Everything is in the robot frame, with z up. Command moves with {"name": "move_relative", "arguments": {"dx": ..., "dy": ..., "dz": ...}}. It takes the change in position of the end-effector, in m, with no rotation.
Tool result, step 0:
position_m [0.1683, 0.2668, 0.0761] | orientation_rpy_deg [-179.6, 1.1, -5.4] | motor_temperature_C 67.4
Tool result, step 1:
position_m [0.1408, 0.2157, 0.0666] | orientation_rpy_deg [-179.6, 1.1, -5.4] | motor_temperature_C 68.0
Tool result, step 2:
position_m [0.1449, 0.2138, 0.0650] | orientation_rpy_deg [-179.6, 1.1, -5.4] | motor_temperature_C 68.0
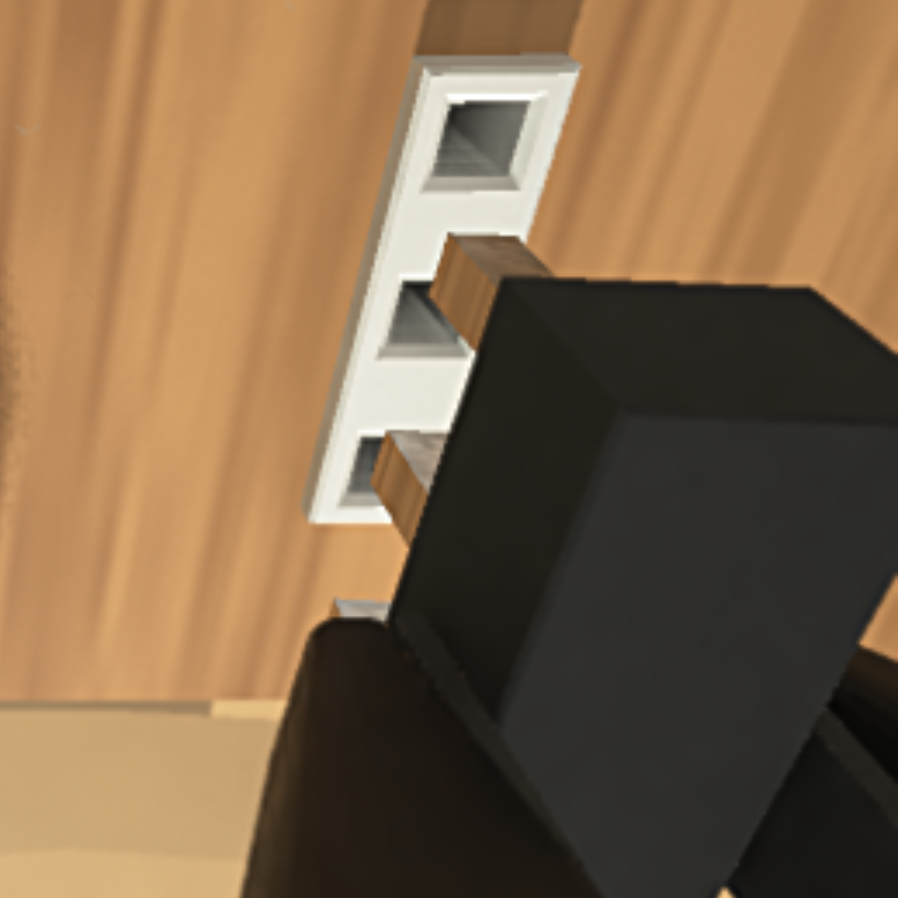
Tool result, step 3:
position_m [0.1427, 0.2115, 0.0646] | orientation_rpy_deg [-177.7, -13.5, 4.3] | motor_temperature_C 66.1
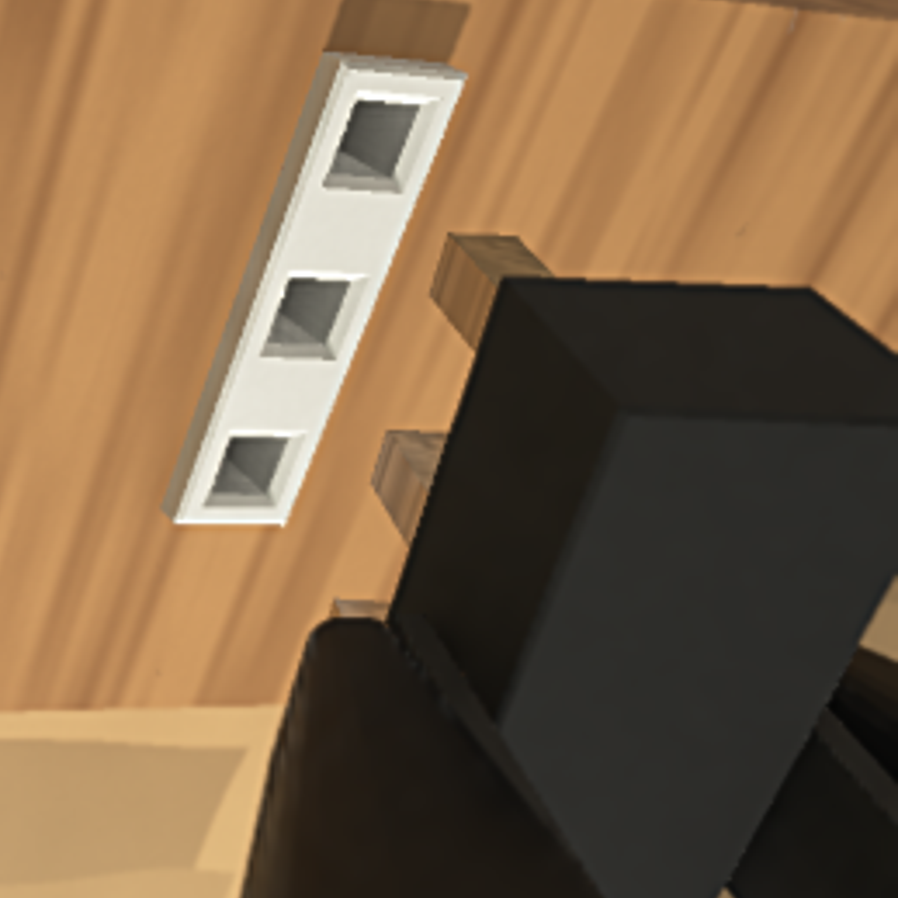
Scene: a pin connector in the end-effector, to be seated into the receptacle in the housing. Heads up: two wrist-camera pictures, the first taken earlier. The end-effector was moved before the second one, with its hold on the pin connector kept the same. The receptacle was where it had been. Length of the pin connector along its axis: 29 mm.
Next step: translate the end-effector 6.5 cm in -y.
{"name": "move_relative", "arguments": {"dx": 0.0000, "dy": -0.0650, "dz": 0.0000}}

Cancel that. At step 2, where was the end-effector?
[0.1449, 0.2138, 0.0650]
